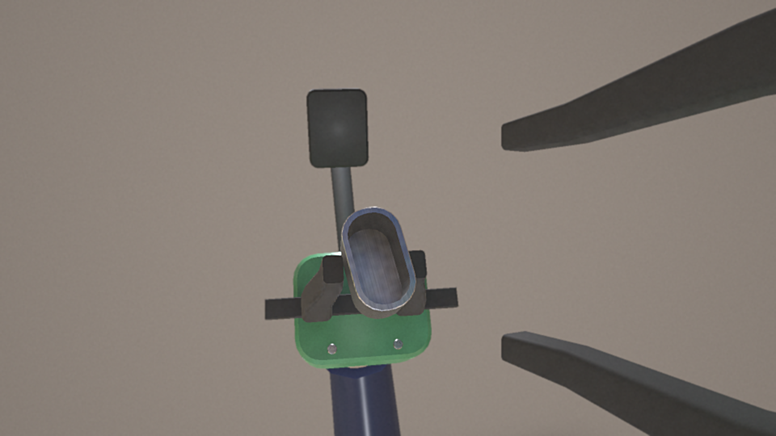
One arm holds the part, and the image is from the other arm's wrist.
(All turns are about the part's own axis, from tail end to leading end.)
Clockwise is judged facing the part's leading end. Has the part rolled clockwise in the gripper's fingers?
No
